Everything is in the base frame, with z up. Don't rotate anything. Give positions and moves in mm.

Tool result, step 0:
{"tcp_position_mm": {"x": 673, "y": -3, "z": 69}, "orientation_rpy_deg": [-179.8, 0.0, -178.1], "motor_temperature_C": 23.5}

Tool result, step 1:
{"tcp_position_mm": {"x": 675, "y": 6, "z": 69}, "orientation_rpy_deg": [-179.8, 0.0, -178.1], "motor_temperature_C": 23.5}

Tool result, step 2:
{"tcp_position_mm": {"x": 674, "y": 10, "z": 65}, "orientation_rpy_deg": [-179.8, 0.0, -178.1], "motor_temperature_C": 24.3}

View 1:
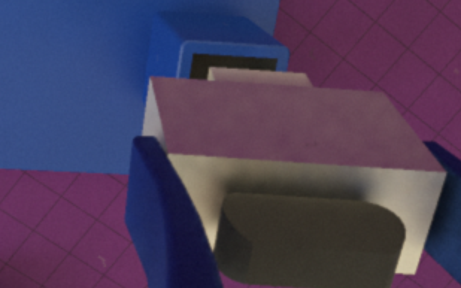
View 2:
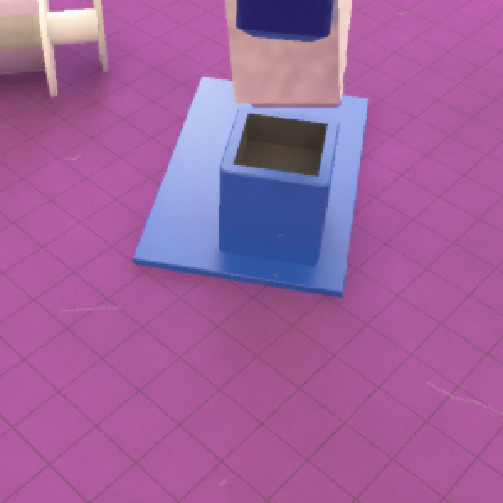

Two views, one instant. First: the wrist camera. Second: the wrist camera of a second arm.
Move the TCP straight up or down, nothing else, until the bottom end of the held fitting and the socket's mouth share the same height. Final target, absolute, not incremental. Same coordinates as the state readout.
{"x": 674, "y": 10, "z": 51}
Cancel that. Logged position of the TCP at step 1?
{"x": 675, "y": 6, "z": 69}
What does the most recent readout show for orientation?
[-179.8, 0.0, -178.1]
